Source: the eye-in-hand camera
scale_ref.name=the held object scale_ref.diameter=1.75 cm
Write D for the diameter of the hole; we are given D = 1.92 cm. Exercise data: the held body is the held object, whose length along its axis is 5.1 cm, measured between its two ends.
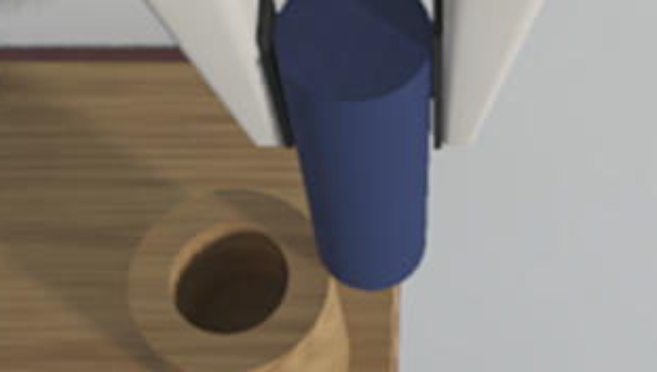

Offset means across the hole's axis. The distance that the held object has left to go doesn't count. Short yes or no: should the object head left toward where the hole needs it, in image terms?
Yes
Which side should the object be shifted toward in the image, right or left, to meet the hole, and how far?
Left, 23.4 mm
